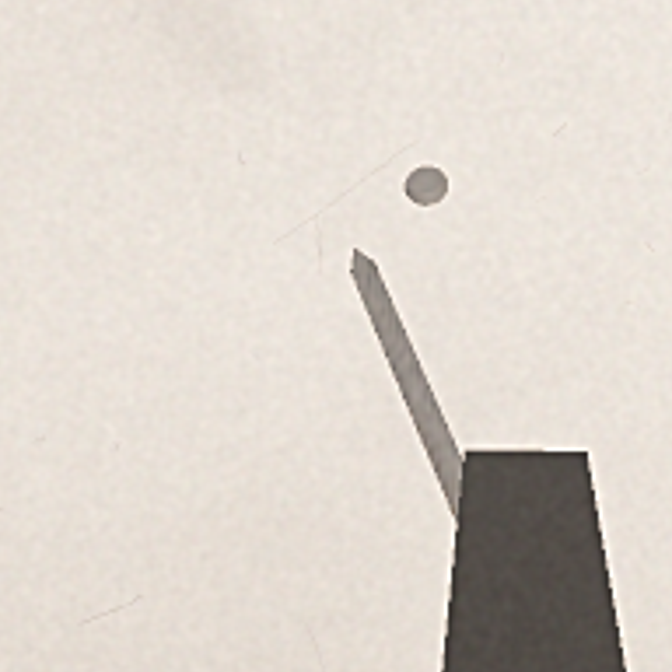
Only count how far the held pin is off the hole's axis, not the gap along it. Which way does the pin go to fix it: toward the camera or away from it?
Away from the camera, 1.7 mm.
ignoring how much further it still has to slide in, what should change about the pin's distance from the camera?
make it farther
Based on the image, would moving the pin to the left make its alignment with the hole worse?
Yes
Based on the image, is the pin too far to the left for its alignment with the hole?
Yes
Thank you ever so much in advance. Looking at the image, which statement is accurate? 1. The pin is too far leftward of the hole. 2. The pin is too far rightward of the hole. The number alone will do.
1
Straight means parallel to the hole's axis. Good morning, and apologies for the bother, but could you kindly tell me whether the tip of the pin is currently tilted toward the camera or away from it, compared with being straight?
Toward
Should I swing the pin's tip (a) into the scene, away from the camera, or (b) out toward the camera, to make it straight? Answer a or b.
a
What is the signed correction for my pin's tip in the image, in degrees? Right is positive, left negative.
8°
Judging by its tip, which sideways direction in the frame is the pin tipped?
Left
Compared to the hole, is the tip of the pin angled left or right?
Left.
